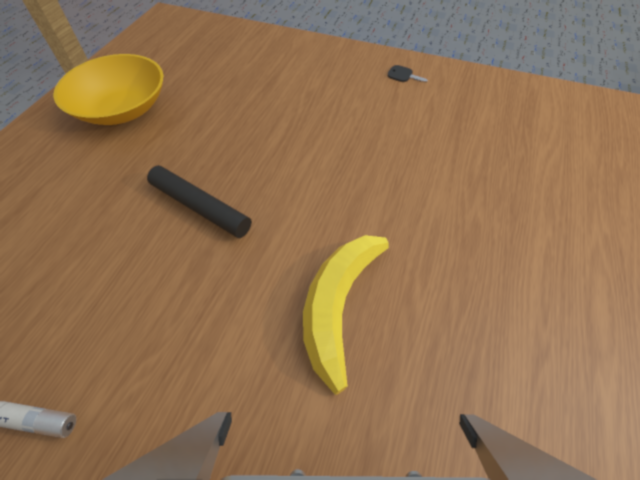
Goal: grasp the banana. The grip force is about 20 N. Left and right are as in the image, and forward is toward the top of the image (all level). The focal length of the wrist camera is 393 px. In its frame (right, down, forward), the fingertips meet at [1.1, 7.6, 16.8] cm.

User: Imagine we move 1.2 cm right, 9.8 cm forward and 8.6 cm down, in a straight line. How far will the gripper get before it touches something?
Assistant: All the way

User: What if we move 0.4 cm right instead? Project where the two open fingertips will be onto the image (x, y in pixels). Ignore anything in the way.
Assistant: [240, 416] and [467, 418]

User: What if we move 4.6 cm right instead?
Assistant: [339, 416] and [567, 418]

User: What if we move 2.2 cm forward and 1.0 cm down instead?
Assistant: [241, 371] and [444, 373]

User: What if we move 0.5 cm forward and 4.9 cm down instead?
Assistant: [249, 424] and [430, 426]

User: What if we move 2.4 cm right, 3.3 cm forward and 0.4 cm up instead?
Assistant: [291, 339] and [500, 340]

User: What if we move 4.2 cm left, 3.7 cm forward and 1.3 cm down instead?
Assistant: [163, 342] and [354, 343]

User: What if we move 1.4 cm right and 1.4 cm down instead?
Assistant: [267, 422] and [480, 424]
